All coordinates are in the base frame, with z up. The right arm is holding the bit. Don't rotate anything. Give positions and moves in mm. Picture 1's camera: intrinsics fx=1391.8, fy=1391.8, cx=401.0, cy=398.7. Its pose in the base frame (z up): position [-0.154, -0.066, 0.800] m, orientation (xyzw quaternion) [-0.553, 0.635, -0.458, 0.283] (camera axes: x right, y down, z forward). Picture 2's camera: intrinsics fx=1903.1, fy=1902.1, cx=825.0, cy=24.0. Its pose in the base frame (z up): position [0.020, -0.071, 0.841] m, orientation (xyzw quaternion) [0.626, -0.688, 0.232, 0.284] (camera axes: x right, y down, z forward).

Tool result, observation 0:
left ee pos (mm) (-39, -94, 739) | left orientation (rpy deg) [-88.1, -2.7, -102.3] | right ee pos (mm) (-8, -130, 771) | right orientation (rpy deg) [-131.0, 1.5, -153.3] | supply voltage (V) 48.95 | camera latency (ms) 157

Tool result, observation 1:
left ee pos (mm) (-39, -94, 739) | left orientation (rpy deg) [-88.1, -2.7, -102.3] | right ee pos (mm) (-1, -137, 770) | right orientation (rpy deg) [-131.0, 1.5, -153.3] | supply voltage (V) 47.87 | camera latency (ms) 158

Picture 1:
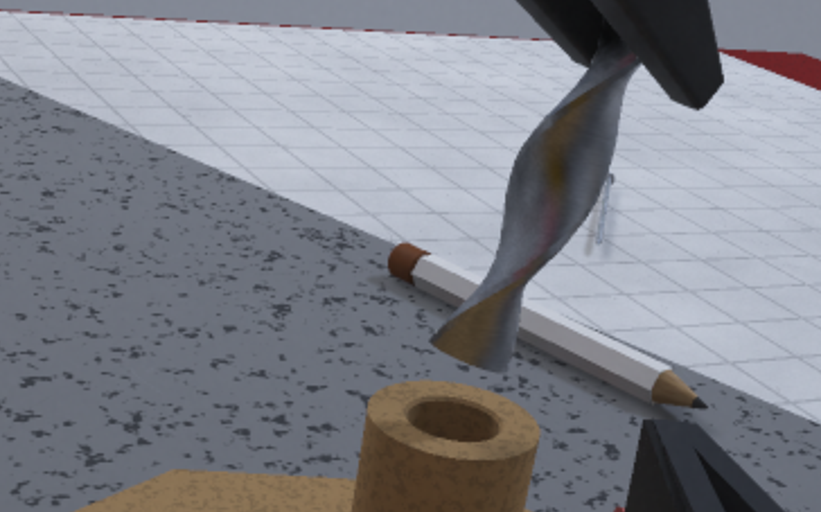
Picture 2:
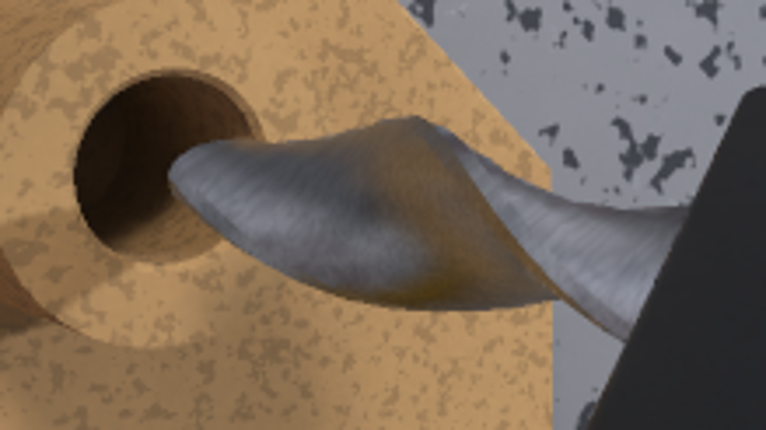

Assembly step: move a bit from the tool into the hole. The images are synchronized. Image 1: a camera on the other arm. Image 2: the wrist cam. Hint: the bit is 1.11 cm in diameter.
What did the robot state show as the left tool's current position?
(-39, -94, 739)
